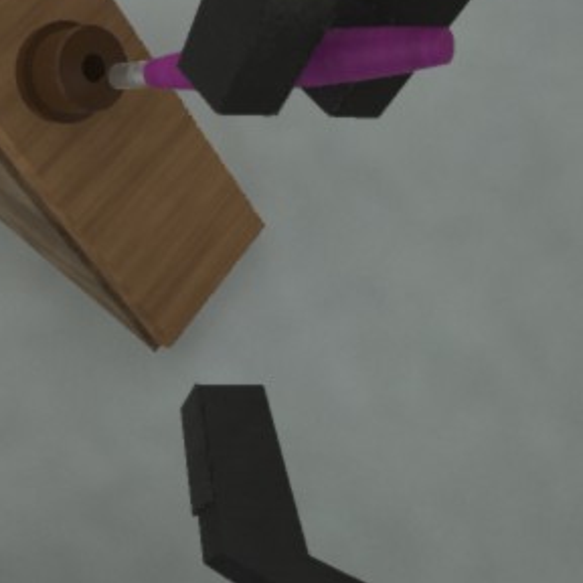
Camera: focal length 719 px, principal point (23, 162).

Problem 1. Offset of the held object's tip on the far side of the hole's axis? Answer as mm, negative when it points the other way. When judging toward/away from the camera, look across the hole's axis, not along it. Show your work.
Leading end at (115, 76), hole at (94, 68)
Gap along the axis ≈ 3.5 mm
Pushed straight in, it lands at (105, 78)
Its miss has a component of 9.8 px away from the camera
Scale that way ≈ 4.42 px/mm
Offset = 9.8 / 4.42 = 2.2 mm
Final answer: 2.2

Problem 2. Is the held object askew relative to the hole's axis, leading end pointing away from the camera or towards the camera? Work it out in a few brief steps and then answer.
If it were straight, the held object would be seen about 36° from end-on
It's seen about 44° from end-on
Its back end leans 44 - 36 = 8° away from the camera, so its leading end points towards the camera
Final answer: towards

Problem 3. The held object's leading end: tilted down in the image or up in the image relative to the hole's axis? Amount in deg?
up, 1°

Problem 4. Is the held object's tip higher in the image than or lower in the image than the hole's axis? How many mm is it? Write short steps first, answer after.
Leading end at (115, 76), hole at (94, 68)
Gap along the axis ≈ 3.5 mm
Pushed straight in, it lands at (105, 78)
Its miss has a component of 11.4 px down in the image
Scale that way ≈ 5.34 px/mm
Offset = 11.4 / 5.34 = 2.1 mm
Final answer: lower, 2.1 mm
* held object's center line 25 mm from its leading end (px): (227, 66)
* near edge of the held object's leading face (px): (108, 77)
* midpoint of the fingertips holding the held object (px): (280, 92)
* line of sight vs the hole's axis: 34°
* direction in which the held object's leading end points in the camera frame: [-0.60, -0.03, 0.80]
